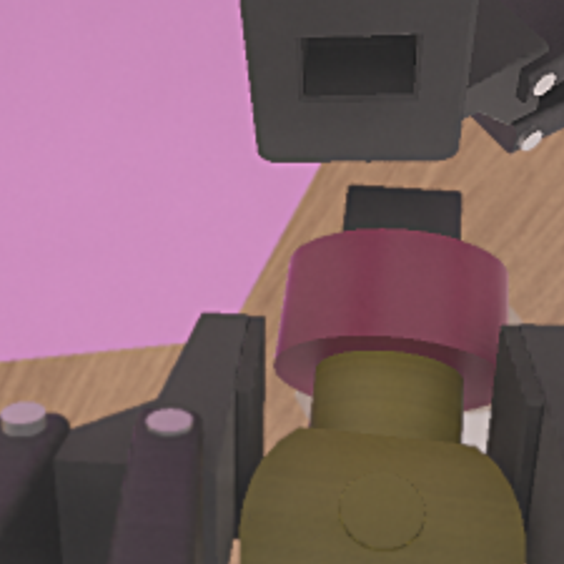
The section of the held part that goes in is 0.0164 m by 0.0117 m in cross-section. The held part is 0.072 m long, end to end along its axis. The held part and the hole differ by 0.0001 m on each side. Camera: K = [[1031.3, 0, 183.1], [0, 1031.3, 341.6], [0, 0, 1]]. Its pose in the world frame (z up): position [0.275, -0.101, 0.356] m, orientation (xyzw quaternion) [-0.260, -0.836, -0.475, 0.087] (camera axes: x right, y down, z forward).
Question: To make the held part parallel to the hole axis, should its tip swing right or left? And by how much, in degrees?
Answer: 3 degrees left
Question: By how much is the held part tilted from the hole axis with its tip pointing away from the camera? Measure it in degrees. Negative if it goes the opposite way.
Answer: 6
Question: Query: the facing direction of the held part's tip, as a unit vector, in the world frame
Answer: [-0.51, 0.21, -0.84]
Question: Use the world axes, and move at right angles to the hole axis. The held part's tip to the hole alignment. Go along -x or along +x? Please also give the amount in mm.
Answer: 2.8 mm +x
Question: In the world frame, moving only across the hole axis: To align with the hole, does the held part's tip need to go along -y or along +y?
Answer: -y
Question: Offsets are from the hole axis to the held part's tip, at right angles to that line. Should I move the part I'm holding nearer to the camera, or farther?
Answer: I should move it nearer.
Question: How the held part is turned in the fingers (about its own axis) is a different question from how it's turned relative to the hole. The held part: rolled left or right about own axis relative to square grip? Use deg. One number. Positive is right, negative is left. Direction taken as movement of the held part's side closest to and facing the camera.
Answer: 0
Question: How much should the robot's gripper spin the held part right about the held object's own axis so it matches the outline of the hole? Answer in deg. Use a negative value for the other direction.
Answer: -2
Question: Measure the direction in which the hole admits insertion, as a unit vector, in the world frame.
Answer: [-0.48, 0.10, -0.87]
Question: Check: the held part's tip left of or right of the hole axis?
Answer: right
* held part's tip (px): (401,213)
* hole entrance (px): (358,70)
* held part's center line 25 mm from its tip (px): (391,348)
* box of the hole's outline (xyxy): [300, 38, 417, 99]
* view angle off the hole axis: 45 degrees
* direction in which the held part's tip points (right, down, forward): [0.18, -0.80, 0.57]
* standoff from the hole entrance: 17.3 mm
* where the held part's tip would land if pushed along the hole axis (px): (401,126)
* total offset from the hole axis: 14.1 mm
